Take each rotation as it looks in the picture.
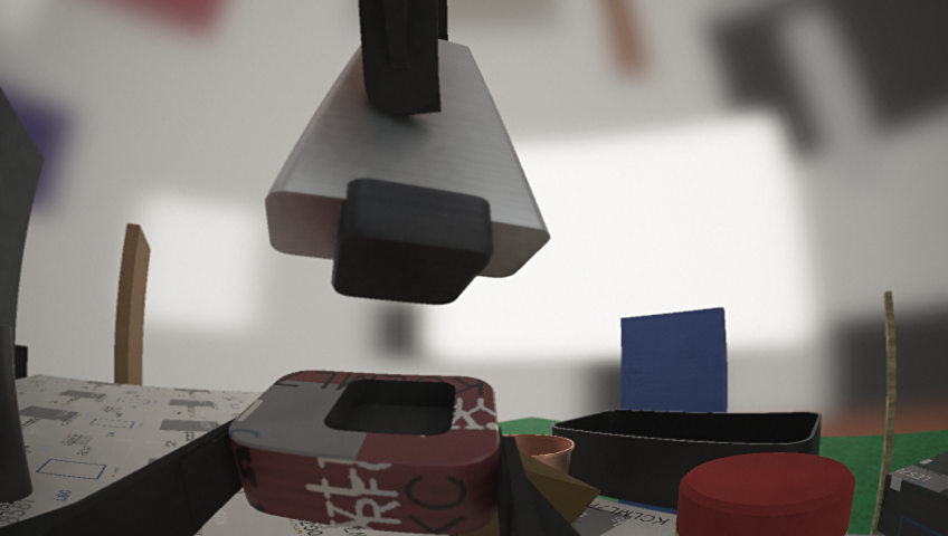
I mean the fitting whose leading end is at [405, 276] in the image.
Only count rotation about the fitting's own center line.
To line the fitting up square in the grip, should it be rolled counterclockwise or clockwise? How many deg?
22° counterclockwise
